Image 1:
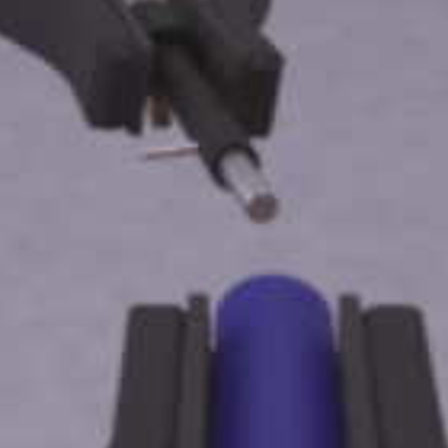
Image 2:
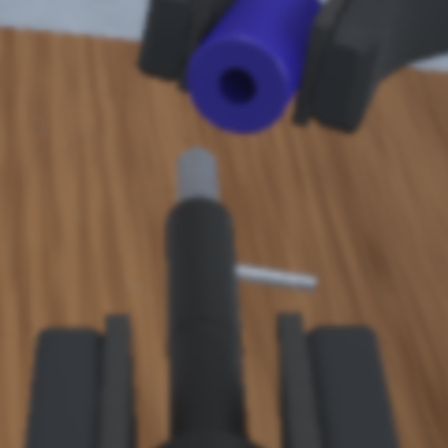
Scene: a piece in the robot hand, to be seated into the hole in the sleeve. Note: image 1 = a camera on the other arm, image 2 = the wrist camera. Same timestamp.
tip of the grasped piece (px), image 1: (262, 208)
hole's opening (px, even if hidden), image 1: (273, 321)
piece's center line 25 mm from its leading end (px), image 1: (203, 119)
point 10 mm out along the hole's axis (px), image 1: (272, 259)
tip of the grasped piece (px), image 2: (196, 164)
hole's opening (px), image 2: (237, 86)
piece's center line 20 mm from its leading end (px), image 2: (202, 287)
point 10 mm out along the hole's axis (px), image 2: (215, 118)
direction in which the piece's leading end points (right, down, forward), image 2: [0.11, -0.36, 0.93]
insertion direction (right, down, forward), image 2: [0.37, -0.22, 0.90]
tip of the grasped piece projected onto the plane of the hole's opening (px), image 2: (243, 93)
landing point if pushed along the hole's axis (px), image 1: (264, 327)

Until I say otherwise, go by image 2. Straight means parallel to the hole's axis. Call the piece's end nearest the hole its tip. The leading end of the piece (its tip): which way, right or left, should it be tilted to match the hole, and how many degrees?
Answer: Right, 15.5°

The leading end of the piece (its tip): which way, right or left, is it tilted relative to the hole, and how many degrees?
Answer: Left, 15.5°

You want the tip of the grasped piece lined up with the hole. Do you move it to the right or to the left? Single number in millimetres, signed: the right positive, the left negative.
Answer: -1

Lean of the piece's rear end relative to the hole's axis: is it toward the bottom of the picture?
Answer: yes

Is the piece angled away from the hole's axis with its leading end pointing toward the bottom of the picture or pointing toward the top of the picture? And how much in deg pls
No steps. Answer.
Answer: 7.7° up
